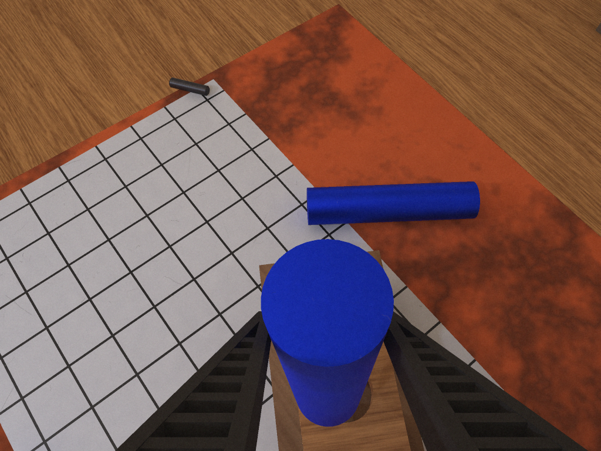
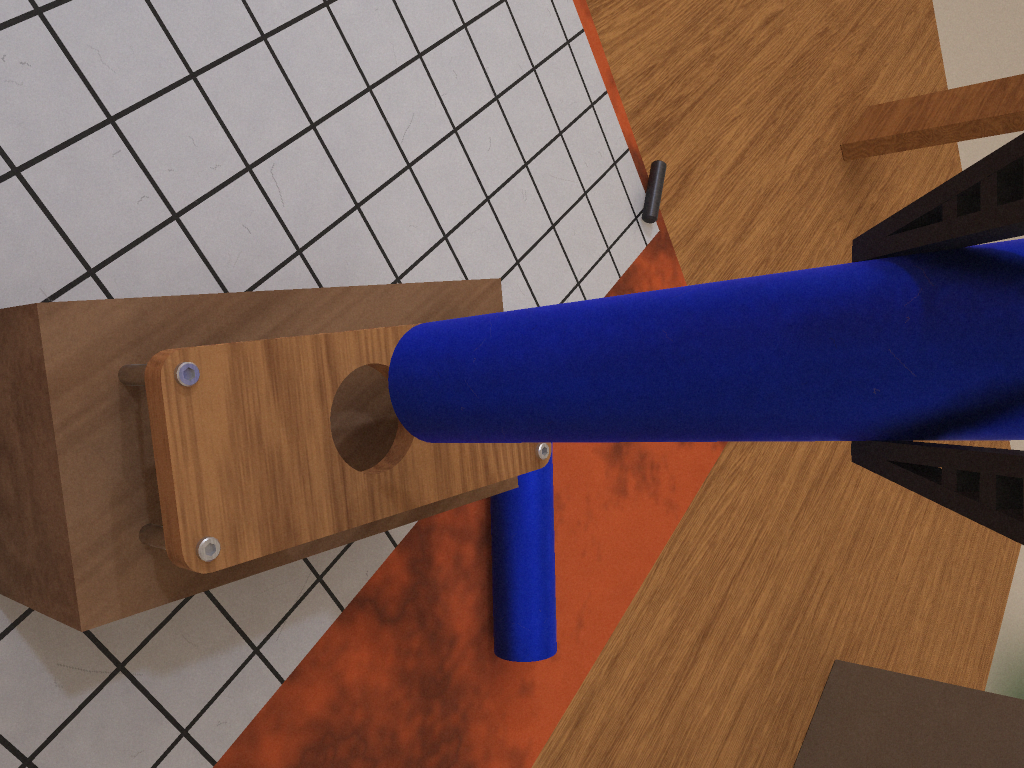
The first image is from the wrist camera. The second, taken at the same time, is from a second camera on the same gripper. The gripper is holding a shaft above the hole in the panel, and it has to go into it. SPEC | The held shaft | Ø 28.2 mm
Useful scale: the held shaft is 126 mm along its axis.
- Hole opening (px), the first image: x=343, y=391
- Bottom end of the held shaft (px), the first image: x=327, y=392
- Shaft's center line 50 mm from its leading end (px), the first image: x=327, y=369
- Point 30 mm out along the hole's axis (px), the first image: x=349, y=380
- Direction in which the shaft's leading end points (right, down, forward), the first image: [0.05, 0.45, 0.89]
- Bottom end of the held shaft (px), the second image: x=434, y=382
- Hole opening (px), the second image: x=375, y=418
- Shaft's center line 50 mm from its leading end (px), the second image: x=611, y=369
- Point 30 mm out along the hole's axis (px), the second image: x=457, y=422
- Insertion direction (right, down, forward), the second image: [-0.75, 0.00, 0.66]
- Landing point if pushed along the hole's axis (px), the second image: x=363, y=382
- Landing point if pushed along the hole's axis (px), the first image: x=325, y=400

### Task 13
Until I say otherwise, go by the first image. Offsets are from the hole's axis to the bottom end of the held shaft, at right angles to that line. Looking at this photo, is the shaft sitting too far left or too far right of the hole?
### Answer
It's sitting too far left.

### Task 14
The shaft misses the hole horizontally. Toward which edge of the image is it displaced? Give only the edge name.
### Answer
left

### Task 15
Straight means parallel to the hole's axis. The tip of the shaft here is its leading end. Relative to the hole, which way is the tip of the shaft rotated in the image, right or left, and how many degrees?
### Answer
Right, 3 degrees

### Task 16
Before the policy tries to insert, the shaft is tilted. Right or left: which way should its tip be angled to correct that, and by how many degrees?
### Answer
Left, 3 degrees

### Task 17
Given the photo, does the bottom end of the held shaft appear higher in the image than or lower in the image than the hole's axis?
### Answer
Lower
